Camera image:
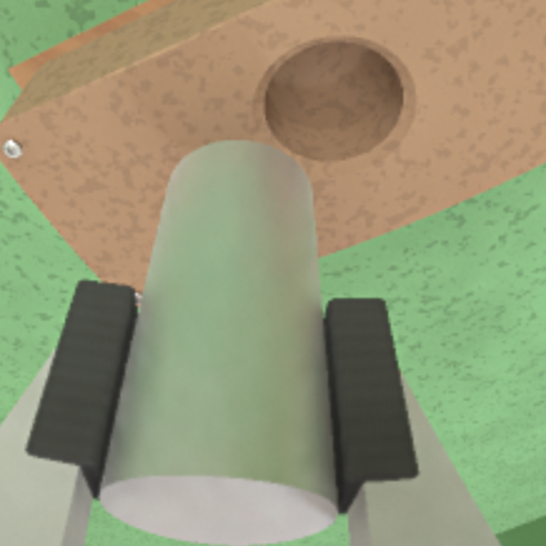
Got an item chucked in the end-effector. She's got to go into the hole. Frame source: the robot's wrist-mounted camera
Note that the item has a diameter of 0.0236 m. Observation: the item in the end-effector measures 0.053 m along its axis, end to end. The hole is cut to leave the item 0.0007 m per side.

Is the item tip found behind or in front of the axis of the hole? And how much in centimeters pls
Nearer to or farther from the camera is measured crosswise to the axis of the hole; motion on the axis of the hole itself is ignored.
0.77 cm behind

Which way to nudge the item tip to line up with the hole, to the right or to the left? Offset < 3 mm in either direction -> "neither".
right

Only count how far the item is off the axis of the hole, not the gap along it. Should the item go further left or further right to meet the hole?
right

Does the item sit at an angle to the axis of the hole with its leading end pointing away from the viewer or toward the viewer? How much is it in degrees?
0 degrees

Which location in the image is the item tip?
(239, 198)

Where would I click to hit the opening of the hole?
(335, 111)

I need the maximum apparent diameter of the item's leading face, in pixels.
145

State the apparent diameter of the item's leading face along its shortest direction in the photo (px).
108

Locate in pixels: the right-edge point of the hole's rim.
(405, 105)

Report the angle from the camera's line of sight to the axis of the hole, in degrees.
32

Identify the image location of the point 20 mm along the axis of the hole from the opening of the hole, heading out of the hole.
(349, 182)
